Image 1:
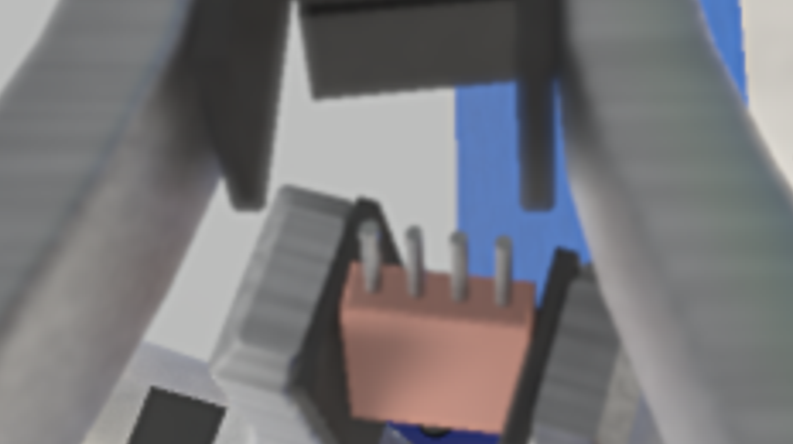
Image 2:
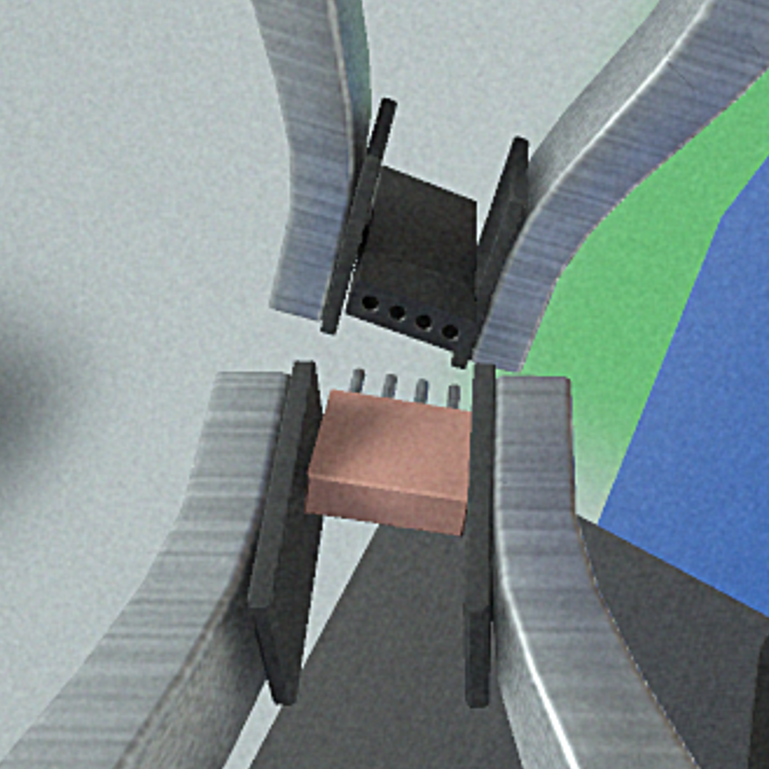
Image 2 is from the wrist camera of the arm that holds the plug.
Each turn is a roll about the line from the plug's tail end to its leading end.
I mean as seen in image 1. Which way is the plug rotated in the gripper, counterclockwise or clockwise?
Counterclockwise
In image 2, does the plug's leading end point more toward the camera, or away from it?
Away
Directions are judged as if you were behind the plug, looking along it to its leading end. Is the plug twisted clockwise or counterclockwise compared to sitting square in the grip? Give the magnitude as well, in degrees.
Clockwise, 10°
